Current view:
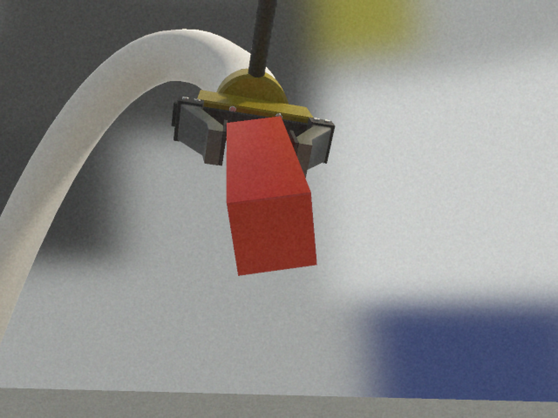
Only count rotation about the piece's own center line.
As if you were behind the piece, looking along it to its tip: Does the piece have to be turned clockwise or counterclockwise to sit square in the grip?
counterclockwise
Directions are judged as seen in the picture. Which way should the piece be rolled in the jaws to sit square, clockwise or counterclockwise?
clockwise
